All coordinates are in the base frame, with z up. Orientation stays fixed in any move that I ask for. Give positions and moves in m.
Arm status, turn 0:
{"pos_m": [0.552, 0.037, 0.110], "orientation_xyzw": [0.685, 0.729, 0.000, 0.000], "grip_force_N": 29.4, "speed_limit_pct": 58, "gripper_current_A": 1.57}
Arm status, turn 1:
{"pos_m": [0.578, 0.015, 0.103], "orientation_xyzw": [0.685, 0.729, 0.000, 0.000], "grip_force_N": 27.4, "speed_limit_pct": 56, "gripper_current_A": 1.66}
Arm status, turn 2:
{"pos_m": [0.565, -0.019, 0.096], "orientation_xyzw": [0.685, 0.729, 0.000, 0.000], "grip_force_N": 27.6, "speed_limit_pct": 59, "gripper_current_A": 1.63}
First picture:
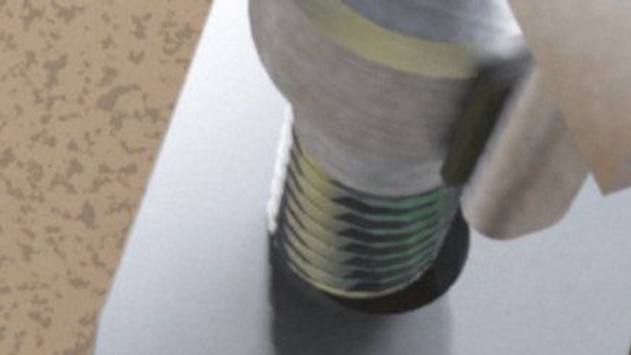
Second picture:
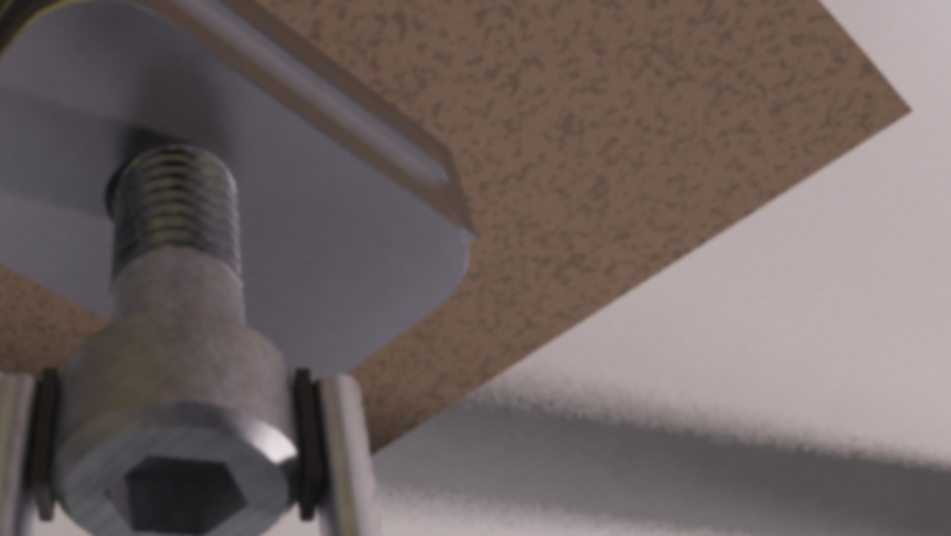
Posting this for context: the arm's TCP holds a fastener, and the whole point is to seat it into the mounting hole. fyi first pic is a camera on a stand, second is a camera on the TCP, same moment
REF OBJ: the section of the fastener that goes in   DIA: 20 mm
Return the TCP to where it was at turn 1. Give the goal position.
[0.578, 0.015, 0.103]

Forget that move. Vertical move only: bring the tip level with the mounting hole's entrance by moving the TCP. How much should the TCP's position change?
[0.000, 0.000, -0.001]
